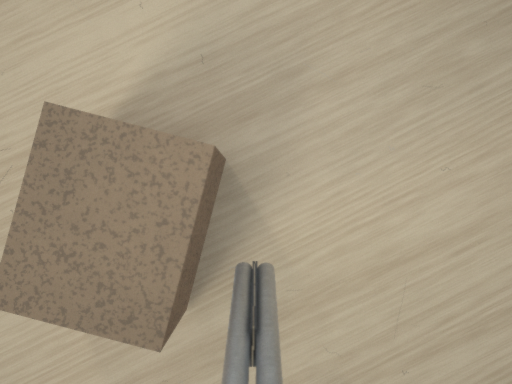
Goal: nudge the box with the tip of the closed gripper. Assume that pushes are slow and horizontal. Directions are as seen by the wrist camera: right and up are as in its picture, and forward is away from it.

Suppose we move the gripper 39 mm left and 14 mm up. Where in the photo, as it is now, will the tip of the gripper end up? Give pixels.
[159, 244]

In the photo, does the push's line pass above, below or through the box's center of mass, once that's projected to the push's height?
Through it

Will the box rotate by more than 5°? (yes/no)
no
